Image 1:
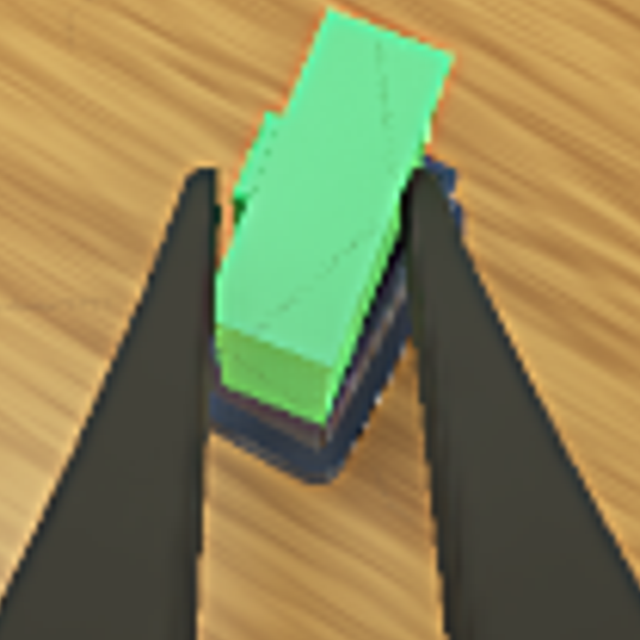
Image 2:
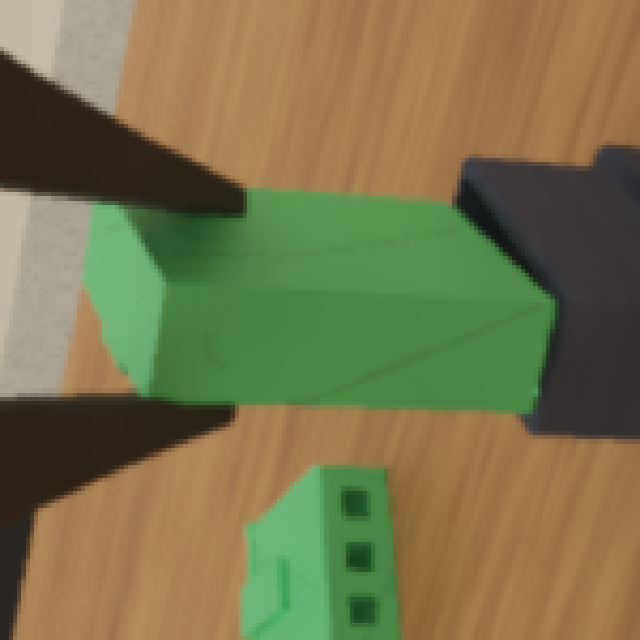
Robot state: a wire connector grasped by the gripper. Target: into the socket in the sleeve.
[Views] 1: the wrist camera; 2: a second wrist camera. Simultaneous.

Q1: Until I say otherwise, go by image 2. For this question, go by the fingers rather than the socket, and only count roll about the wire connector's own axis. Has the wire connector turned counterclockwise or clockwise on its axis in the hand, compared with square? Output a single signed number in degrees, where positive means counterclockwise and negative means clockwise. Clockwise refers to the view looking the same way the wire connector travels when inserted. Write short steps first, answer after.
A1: Across its leading end, its midline runs from (478, 353) to (500, 248)
Square in the fingers, that would run from (486, 358) to (491, 244)
So it's rolled about 22° clockwise
So: -22
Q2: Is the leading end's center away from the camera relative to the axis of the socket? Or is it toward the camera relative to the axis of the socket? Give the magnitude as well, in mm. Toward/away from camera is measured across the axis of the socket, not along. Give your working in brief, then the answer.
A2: Image 2: leading end at (489, 301), socket at (493, 287)
Image 1: leading end at (321, 284), socket at (333, 261)
Let g be the gap along the axis, d the offset away from image 2's camera, and s the offset downward in image 2
s ≈ 1.0 mm
In image 2 it looks 0.2 mm out along the axis: 0.92 g + 0.39 d = 0.2
In image 1 it looks -2.0 mm out along the axis: 0.28 g + 0.95 d - 0.14 s = -2.0
Solving: g = 1.2 mm, d = -2.3 mm
So: 2.3 mm toward
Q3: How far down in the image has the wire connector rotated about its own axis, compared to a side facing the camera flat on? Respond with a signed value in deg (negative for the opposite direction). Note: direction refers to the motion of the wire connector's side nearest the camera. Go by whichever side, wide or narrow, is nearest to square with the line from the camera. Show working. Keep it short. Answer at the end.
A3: Across its leading end, its midline runs from (478, 353) to (500, 248)
Square to the camera, that would run from (486, 358) to (491, 244)
So it's rolled about 21° down in the image
So: 21
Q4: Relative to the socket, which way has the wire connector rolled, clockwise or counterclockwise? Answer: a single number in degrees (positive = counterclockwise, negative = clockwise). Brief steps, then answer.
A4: Across its leading end, its midline runs from (478, 353) to (500, 248)
Matched to the socket, that would run from (475, 350) to (502, 251)
So it's rolled about 7° counterclockwise
So: 7
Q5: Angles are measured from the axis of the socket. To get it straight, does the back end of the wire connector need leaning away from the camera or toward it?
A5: Away from the camera
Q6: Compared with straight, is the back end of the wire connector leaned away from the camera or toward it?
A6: Toward the camera
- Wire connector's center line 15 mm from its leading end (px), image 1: (325, 236)
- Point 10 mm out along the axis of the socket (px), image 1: (339, 224)
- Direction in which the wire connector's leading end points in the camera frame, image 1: [0.00, 0.30, 0.95]
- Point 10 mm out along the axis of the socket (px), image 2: (369, 278)
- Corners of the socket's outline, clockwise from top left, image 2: (463, 173), (558, 305), (526, 415), (438, 272)
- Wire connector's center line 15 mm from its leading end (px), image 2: (301, 291)
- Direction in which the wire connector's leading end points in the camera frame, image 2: [0.95, 0.07, 0.29]
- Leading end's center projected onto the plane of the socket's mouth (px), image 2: (504, 302)
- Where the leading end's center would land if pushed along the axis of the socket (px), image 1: (320, 288)
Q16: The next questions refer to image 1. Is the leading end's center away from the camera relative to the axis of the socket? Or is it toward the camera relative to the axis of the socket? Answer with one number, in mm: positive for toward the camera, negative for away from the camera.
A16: 2.4
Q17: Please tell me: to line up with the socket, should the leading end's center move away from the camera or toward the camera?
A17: Away
